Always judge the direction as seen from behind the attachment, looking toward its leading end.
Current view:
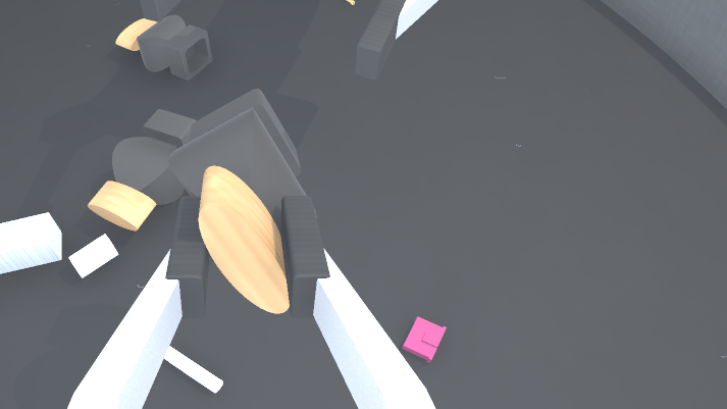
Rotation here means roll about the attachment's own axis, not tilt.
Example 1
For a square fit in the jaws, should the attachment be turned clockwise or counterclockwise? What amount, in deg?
clockwise, 30°

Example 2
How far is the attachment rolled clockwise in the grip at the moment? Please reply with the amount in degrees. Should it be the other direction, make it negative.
-30
